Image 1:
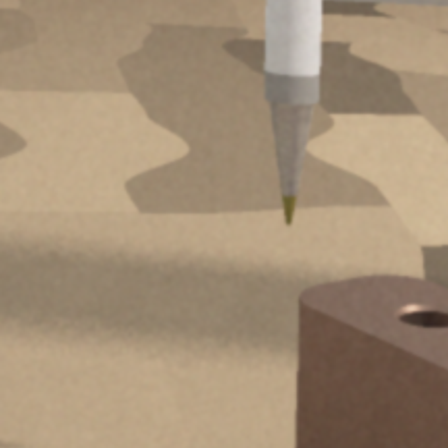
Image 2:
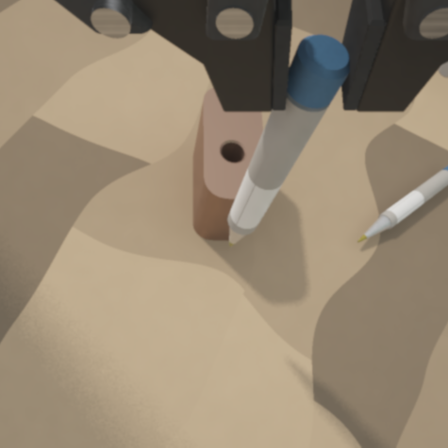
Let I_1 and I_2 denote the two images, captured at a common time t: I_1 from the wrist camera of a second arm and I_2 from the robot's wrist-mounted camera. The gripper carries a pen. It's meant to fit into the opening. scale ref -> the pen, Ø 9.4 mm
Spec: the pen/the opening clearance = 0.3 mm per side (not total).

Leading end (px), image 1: (288, 224)
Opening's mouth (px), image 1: (430, 316)
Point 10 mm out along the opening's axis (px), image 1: (434, 256)
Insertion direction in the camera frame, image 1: [-0.09, 0.93, 0.35]
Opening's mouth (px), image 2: (233, 151)
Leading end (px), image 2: (230, 245)
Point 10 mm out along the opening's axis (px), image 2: (238, 137)
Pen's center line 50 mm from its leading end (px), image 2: (264, 177)
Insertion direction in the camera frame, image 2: [-0.26, 0.41, 0.88]
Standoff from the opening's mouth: 0.40 cm
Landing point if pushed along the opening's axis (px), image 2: (228, 249)
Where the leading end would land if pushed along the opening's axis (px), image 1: (288, 246)
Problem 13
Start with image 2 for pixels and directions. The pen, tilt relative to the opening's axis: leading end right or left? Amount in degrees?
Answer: Right, 0.4°
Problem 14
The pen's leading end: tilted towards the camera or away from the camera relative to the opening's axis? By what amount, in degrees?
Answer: Away, 1.2°
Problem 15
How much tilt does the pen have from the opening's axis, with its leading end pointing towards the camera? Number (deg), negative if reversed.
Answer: -1.2
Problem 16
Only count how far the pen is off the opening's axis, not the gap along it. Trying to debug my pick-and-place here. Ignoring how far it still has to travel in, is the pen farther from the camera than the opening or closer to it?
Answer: Closer
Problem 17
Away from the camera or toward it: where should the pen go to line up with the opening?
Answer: Away from it
